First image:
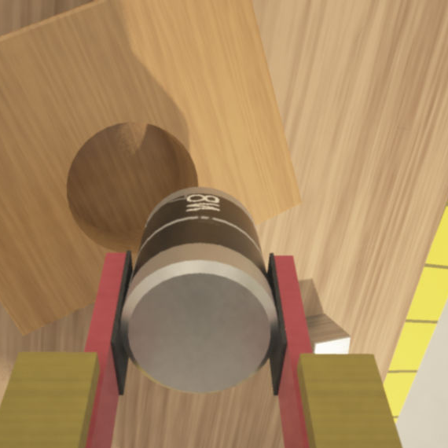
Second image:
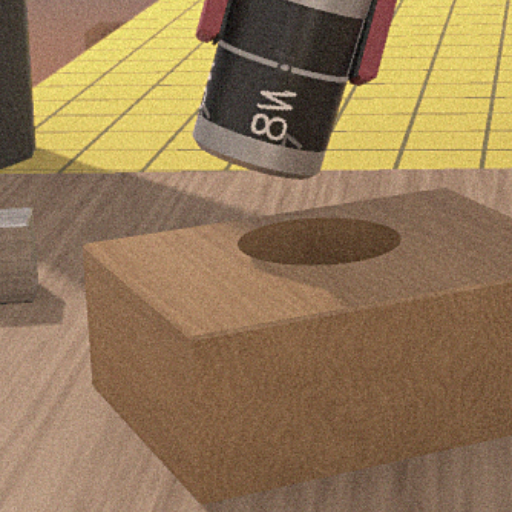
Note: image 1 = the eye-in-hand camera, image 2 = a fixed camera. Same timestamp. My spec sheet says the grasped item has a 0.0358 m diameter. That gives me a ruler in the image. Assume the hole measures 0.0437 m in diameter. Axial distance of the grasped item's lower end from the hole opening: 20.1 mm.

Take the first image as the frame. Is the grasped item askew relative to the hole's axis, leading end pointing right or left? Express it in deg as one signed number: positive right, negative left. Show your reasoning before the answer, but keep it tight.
Leading end at (200, 240)
50 mm back along its center line: (199, 322)
If it were straight, that would be at (267, 309)
The difference has a component of 64.5 px left
At about 4.0 px/mm, that's 64.5 / 4.0 = 16.1 mm
Its rear end leans asin(16.1 / 50) = 19° that way, so its leading end points right
Final answer: 19
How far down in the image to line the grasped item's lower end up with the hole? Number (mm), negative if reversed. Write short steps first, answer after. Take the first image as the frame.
Leading end at (200, 240), hole at (135, 191)
Gap along the axis ≈ 20.1 mm
Pushed straight in, it lands at (182, 221)
Its miss has a component of 34.9 px down in the image
Scale that way ≈ 2.87 px/mm
Offset = 34.9 / 2.87 = 12.2 mm
Final answer: -12.2
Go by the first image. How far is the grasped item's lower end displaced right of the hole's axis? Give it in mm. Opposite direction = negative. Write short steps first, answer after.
Leading end at (200, 240), hole at (135, 191)
Gap along the axis ≈ 20.1 mm
Pushed straight in, it lands at (182, 221)
Its miss has a component of 45.2 px right
Scale that way ≈ 2.89 px/mm
Offset = 45.2 / 2.89 = 15.6 mm
Final answer: 15.6
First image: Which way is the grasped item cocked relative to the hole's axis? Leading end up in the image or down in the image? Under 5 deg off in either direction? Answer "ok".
ok
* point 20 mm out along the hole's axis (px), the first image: (149, 208)
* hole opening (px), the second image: (319, 240)
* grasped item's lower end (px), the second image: (254, 159)
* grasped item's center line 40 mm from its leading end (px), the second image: (296, 16)
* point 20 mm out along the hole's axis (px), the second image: (316, 167)
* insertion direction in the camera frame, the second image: [0.04, 0.97, 0.26]
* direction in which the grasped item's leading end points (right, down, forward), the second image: [-0.28, 0.94, 0.19]
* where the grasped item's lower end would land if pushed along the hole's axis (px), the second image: (257, 231)
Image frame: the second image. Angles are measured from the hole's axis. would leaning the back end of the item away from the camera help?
no
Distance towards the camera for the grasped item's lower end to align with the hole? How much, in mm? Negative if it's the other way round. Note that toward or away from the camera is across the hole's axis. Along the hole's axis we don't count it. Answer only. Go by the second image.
10.9
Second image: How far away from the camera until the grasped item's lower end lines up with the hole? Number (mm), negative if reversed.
-10.9
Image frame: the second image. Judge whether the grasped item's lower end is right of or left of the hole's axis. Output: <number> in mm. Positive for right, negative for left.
-16.6
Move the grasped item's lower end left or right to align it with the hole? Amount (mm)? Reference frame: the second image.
right, 16.6 mm
